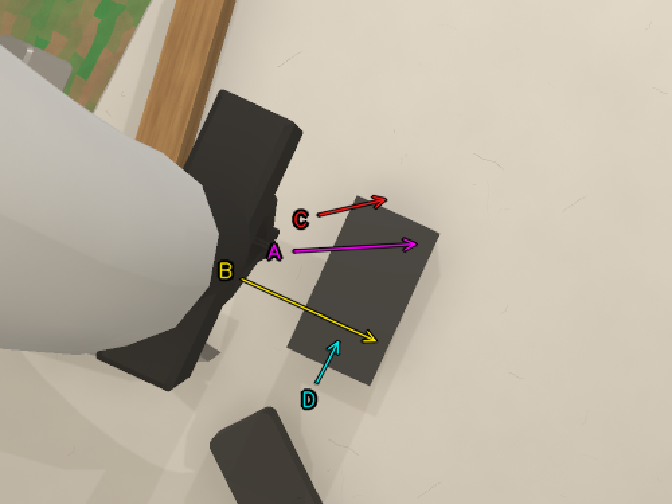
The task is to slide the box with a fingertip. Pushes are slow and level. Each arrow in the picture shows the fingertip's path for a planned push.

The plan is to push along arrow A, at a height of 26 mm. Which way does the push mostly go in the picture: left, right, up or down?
right

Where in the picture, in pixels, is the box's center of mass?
[365, 286]

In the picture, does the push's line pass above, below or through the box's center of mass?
Above it

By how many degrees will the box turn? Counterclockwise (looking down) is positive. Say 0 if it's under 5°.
-42
